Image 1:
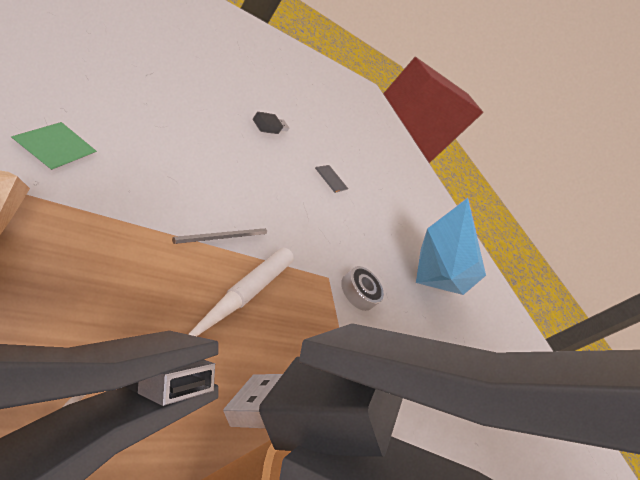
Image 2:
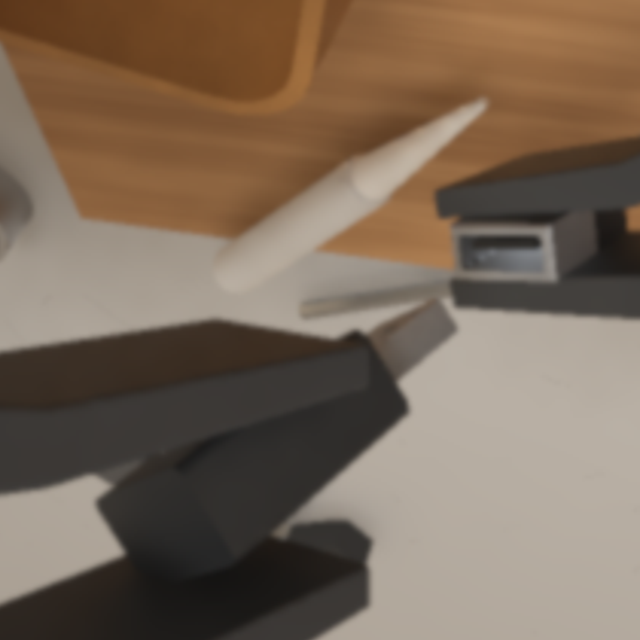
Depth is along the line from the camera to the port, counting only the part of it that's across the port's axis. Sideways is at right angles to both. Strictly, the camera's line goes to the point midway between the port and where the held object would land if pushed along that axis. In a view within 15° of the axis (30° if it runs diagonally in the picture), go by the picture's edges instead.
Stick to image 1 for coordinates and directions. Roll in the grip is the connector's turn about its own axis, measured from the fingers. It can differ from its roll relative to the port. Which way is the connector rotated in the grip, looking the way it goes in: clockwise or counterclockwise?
counterclockwise

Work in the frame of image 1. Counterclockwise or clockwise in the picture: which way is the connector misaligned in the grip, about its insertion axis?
counterclockwise

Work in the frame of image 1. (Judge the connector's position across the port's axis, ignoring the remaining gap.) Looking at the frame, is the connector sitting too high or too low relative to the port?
Too high

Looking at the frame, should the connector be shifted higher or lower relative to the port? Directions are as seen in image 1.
Lower

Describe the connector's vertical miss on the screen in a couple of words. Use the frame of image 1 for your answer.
Too far up

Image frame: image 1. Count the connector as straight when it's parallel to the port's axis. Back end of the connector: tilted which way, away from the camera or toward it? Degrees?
Away from the camera, 3°

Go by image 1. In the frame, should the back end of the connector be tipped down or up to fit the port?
down

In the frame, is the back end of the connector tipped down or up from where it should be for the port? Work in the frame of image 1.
up

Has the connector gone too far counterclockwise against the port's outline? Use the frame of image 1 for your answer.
Yes

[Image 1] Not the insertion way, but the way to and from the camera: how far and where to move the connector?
2 mm farther from the camera

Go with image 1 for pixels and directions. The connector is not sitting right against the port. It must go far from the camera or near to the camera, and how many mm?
Far from the camera, by 2 mm.
